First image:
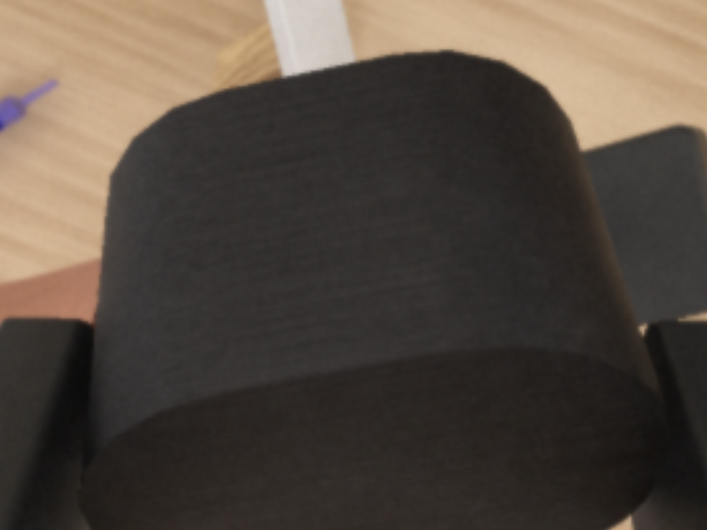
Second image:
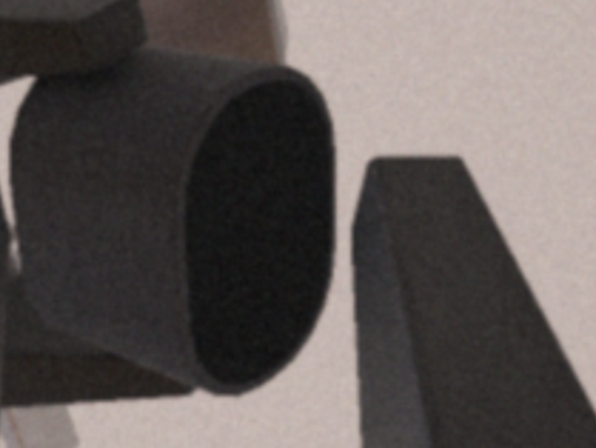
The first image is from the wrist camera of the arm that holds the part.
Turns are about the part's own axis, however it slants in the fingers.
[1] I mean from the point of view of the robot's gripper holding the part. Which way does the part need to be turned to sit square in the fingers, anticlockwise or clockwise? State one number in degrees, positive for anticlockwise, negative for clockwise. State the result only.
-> -10
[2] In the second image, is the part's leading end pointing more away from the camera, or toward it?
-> Toward
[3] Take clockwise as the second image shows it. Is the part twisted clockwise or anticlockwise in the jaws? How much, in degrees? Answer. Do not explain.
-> 10 degrees clockwise
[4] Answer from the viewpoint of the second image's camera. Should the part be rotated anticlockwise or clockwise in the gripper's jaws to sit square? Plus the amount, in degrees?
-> 10 degrees anticlockwise
